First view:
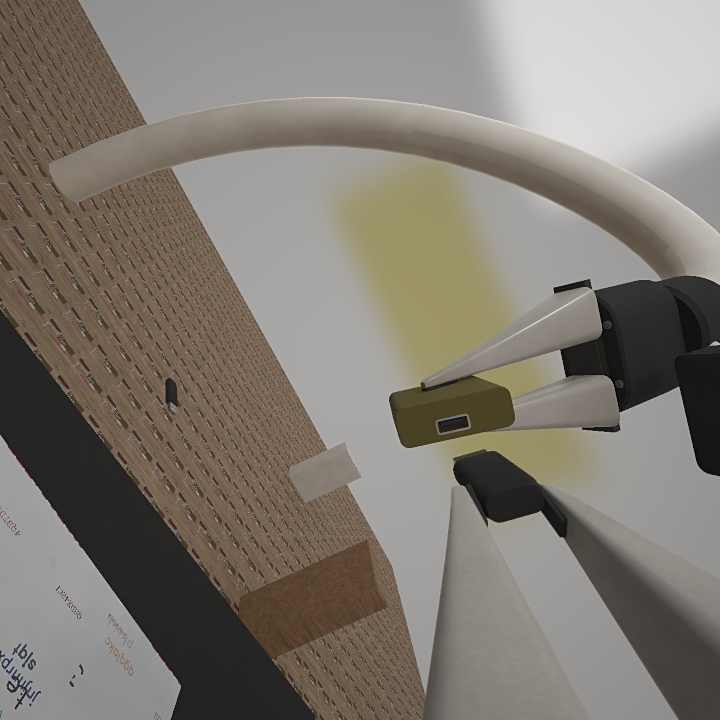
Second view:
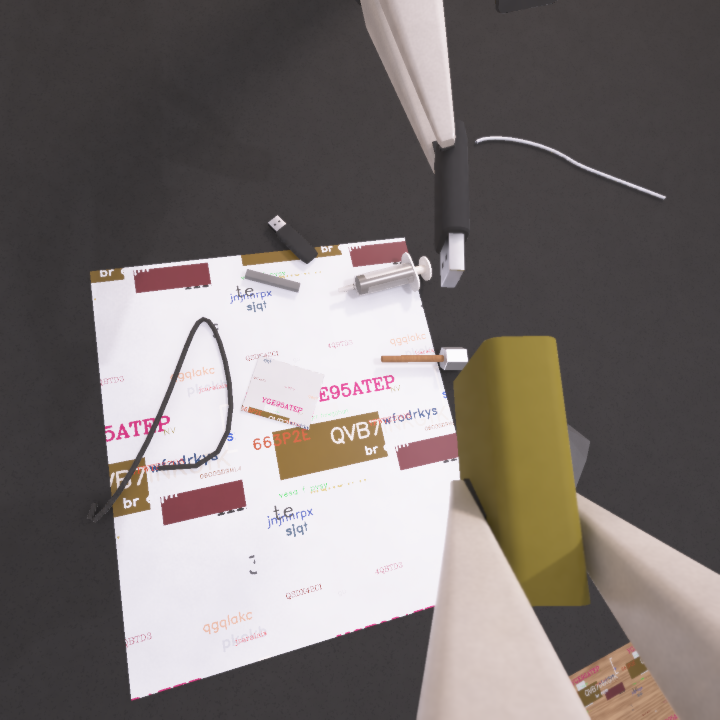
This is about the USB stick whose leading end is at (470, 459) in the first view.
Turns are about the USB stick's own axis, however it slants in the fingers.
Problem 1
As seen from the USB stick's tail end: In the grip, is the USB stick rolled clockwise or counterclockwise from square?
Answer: counterclockwise
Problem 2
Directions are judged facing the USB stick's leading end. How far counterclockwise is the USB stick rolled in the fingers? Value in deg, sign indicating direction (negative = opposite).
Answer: -15
